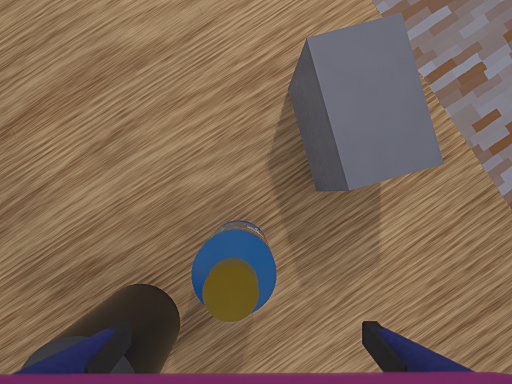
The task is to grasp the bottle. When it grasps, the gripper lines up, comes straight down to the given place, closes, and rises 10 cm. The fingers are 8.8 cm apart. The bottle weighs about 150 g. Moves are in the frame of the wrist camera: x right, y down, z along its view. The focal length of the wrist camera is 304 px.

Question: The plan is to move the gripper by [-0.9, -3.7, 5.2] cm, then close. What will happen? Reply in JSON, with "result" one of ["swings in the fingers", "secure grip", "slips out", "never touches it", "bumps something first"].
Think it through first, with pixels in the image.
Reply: Open fingertips: [154, 223] and [312, 224]
Their height above the table: 10.0 cm
Way in: clear.
Between the pads: nothing. They close 1.6 cm to the side of it.
Answer: {"result": "never touches it"}
